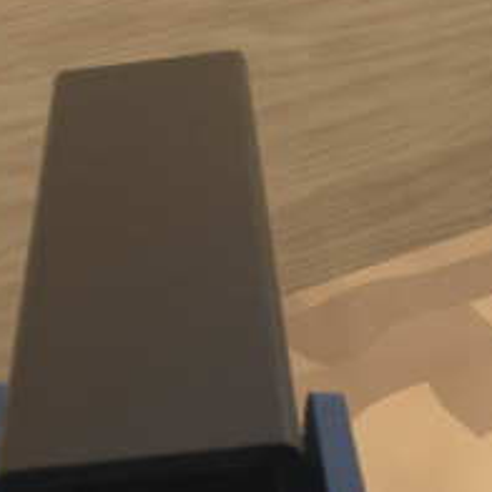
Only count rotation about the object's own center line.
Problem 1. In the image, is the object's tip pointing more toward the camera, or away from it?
Away
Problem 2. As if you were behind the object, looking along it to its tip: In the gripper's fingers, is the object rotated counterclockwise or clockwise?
Counterclockwise
